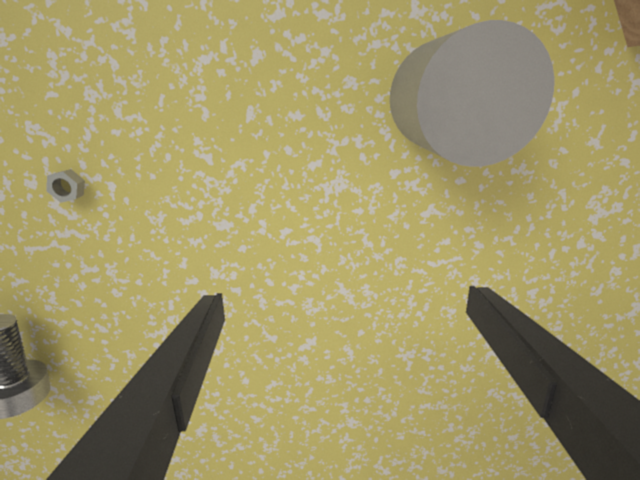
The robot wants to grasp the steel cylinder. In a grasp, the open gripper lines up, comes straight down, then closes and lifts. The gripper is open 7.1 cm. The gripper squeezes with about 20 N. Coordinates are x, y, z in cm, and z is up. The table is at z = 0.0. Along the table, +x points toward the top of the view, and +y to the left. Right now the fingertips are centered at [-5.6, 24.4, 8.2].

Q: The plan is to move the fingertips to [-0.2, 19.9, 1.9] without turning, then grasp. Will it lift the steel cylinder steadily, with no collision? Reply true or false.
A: true

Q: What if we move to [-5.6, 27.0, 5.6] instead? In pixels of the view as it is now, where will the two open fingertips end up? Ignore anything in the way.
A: [166, 268] and [367, 262]

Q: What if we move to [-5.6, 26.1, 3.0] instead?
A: [207, 241] and [378, 236]
